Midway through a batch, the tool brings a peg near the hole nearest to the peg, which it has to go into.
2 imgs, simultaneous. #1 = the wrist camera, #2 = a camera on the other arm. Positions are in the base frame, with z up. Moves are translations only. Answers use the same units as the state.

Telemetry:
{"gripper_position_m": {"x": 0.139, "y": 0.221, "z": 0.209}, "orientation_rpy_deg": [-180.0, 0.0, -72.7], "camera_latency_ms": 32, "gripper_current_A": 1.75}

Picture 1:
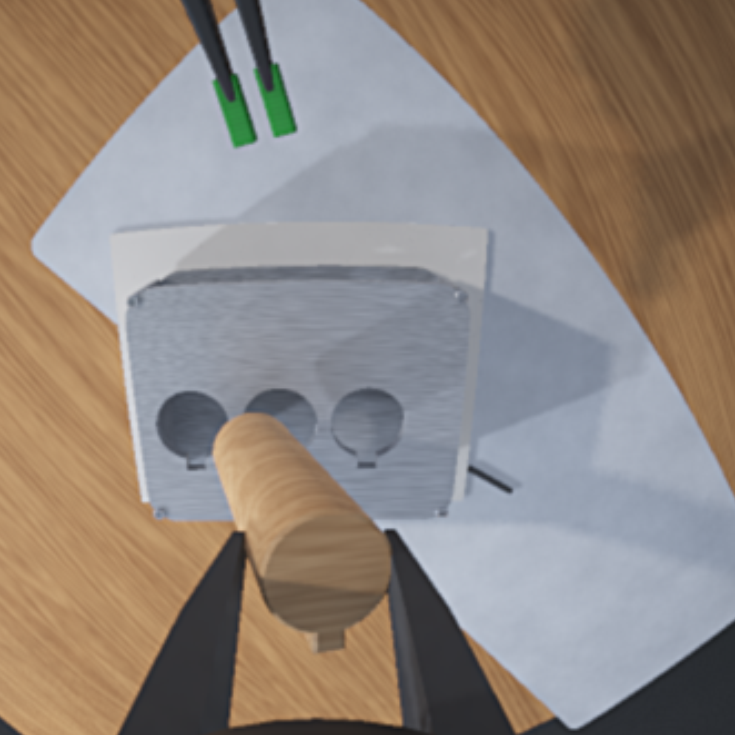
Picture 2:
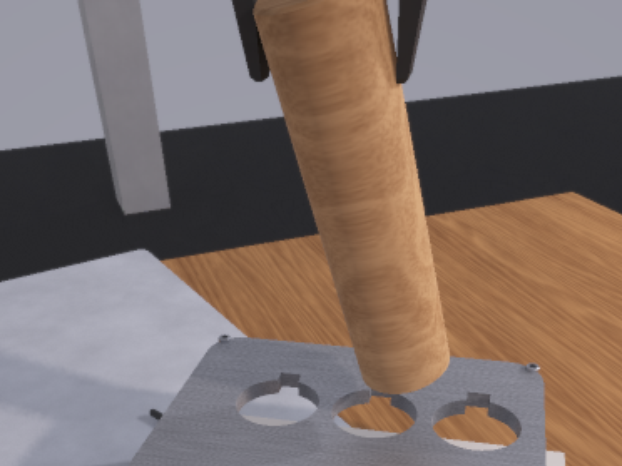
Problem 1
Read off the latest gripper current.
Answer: 1.75 A
